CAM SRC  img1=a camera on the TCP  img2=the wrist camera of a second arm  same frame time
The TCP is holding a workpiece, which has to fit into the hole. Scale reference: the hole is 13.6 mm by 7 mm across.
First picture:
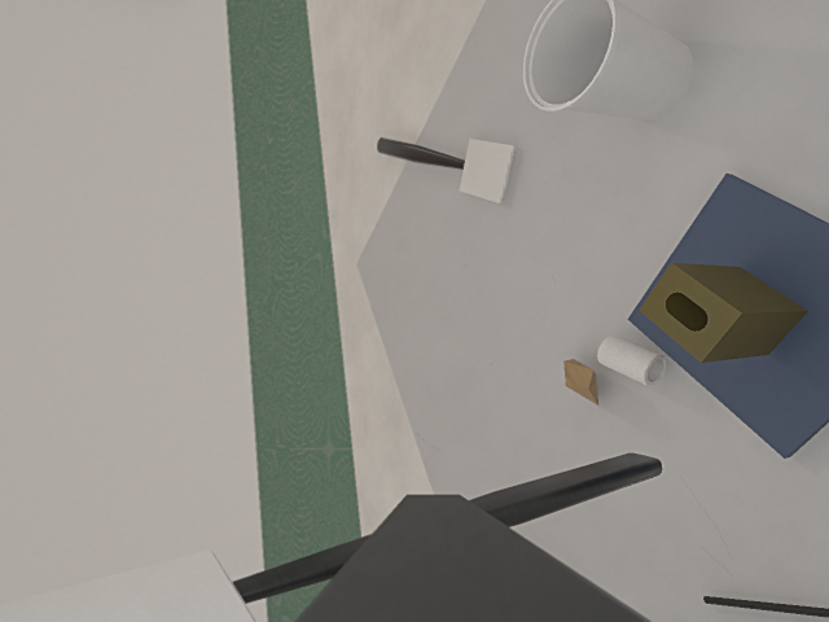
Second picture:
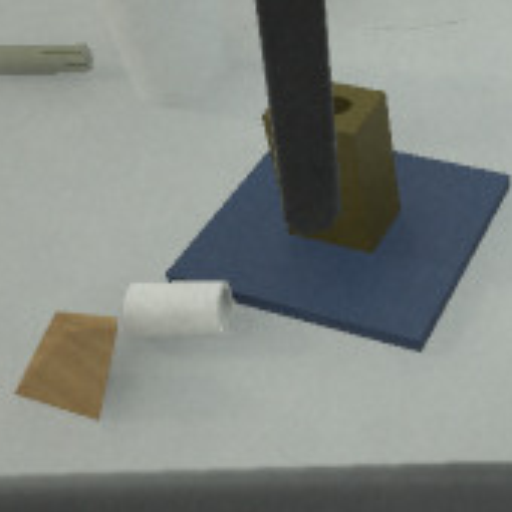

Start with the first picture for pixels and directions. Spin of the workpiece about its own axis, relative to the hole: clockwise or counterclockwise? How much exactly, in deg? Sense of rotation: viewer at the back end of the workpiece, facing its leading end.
counterclockwise, 38 degrees
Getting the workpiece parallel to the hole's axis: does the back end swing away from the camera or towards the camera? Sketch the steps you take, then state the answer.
Leading end at x=650, y=461
50 mm back along its center line: x=537, y=497
If it were straight, that would be at x=525, y=495
The difference has a component of 10.6 px towards the camera
At about 2.8 px/mm, that's 10.6 / 2.8 = 3.8 mm
Its back end leans asin(3.8 / 50) = 4° that way, so its leading end points away from the camera
Final answer: away
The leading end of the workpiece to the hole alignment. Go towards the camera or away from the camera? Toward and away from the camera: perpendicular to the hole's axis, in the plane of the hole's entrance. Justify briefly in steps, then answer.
The first picture: leading end at x=650, y=461, hole at x=685, y=311
The second picture: leading end at x=314, y=227, hole at x=324, y=103
Let g be the gap along the axis, d the offset away from the first picture's camera, and s the offset downward in the first picture
s ≈ 40.5 mm
In the first picture it looks 10.6 mm out along the axis: 0.51 g + 0.83 d - 0.21 s = 10.6
In the second picture it looks -24.1 mm out along the axis: 0.82 g - 0.2 d - 0.53 s = -24.1
Solving: g = 2.1 mm, d = 21.7 mm
Final answer: towards
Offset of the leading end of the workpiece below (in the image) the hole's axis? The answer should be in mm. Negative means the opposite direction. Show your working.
Leading end at x=650, y=461, hole at x=685, y=311
Gap along the axis ≈ 2.1 mm
Pushed straight in, it lands at x=654, y=460
Its miss has a component of 143.1 px down in the image
Scale that way ≈ 3.53 px/mm
Offset = 143.1 / 3.53 = 40.5 mm
Final answer: 40.5
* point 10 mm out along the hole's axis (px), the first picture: x=664, y=312
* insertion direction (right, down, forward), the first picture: [0.86, -0.01, 0.51]
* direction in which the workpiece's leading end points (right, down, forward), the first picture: [0.82, 0.00, 0.57]
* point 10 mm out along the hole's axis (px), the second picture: x=318, y=67
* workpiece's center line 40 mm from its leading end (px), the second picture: x=296, y=54
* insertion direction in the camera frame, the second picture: [0.04, 0.75, 0.66]
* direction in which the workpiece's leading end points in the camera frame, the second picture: [-0.03, 0.77, 0.64]
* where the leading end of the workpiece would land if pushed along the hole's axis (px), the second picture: x=315, y=235
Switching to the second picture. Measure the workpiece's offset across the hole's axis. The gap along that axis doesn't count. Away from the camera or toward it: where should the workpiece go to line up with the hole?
Away from it
